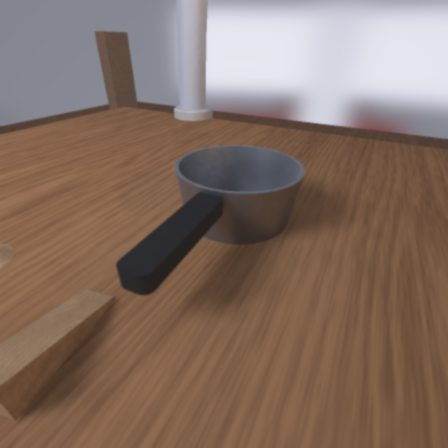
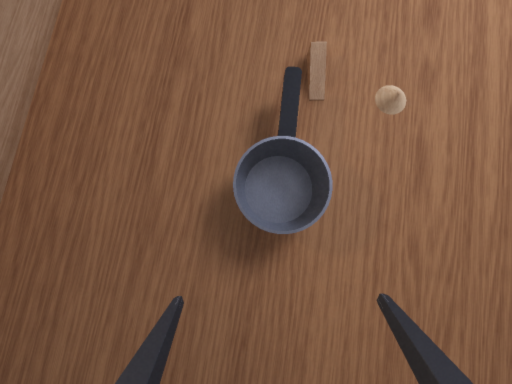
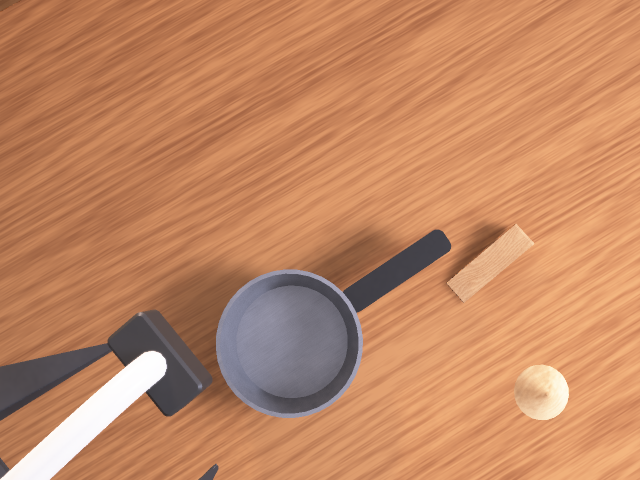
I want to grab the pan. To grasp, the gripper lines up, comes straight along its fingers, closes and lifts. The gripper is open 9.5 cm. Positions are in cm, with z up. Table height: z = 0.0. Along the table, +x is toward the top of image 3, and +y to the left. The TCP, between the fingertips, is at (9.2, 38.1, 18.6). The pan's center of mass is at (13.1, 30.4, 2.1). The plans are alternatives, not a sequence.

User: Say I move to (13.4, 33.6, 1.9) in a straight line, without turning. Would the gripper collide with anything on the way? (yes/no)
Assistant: yes

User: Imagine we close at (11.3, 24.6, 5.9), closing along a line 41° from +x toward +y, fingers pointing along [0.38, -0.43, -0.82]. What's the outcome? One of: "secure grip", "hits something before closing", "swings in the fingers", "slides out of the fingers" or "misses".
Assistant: misses
